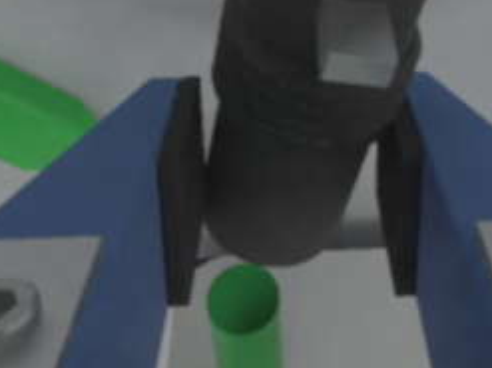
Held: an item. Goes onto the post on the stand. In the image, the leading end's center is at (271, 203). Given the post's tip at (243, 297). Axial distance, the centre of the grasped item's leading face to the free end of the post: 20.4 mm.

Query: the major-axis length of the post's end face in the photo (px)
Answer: 76
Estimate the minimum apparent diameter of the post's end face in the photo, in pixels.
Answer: 70
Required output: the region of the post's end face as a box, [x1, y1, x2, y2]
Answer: [205, 263, 279, 335]
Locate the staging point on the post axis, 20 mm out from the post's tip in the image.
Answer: (235, 220)
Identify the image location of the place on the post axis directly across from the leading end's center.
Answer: (235, 218)
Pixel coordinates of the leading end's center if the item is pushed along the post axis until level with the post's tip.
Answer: (274, 282)
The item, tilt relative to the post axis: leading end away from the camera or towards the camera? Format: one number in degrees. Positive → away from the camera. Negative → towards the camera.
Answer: -1
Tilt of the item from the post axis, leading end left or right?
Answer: left
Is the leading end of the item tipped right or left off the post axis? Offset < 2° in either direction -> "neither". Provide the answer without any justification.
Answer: left
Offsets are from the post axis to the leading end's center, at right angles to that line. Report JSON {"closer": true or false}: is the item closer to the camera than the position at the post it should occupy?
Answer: {"closer": false}
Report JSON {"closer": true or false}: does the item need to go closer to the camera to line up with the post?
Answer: {"closer": true}
